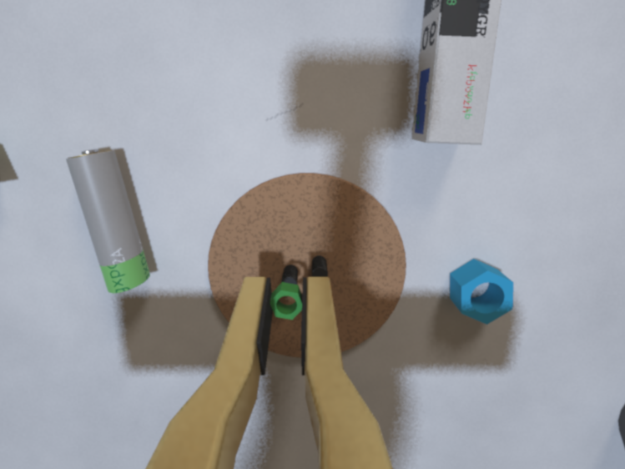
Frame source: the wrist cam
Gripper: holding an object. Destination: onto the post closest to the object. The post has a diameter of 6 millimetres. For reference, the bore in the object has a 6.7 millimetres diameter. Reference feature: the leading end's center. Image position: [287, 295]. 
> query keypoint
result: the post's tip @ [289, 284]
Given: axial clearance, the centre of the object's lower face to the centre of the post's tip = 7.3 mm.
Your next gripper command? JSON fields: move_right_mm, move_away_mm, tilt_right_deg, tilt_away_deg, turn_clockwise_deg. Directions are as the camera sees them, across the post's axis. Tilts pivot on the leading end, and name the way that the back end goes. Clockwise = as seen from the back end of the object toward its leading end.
{"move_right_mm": 0.0, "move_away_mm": 0.2, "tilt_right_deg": 0, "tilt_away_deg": 0, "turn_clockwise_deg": 0}
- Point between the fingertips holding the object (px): [287, 293]
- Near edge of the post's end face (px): [289, 277]
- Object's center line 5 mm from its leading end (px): [286, 304]
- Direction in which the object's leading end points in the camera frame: [0.00, -0.18, 0.98]
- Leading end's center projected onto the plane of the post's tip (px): [289, 284]
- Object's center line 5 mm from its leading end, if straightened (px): [286, 304]
